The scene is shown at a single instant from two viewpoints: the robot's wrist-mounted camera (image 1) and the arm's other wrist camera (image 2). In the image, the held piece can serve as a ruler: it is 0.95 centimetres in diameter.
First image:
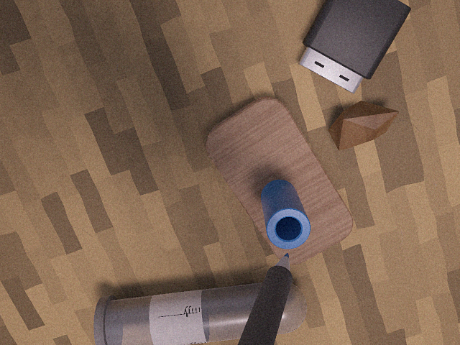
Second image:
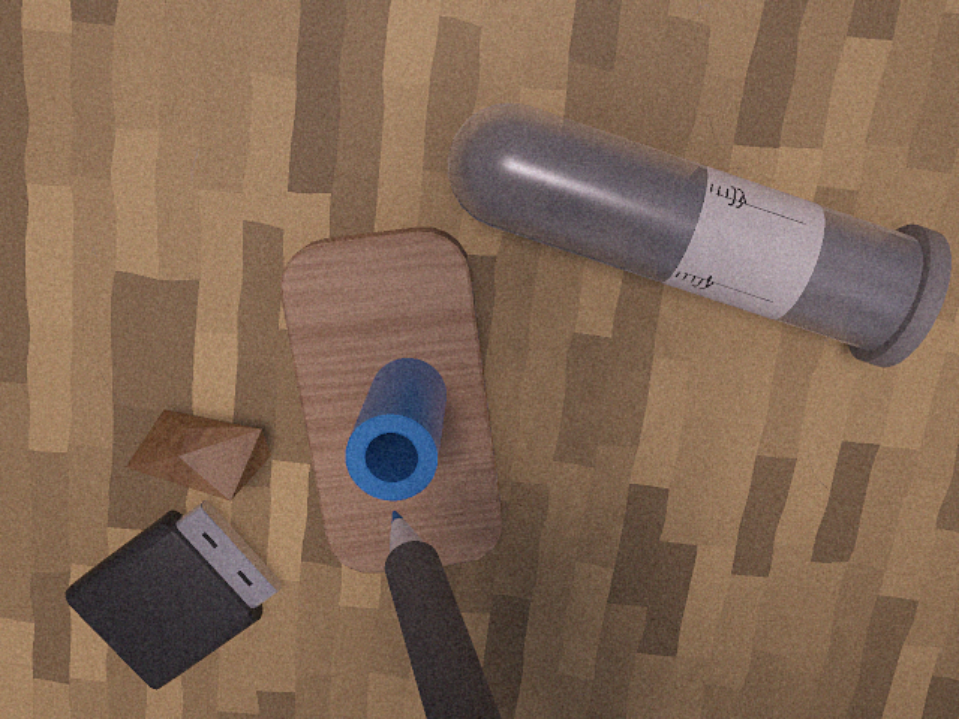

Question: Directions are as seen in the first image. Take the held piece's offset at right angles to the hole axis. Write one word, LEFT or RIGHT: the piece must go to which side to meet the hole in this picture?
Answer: RIGHT
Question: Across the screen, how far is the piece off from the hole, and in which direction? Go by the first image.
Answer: 3.2 mm to the left
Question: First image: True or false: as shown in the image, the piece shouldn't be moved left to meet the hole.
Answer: True
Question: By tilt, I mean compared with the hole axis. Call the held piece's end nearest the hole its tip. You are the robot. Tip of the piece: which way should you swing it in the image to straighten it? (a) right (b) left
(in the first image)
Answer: b
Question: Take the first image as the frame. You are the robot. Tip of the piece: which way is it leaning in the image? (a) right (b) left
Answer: a
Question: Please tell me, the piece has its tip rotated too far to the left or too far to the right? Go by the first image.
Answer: Too far to the right.
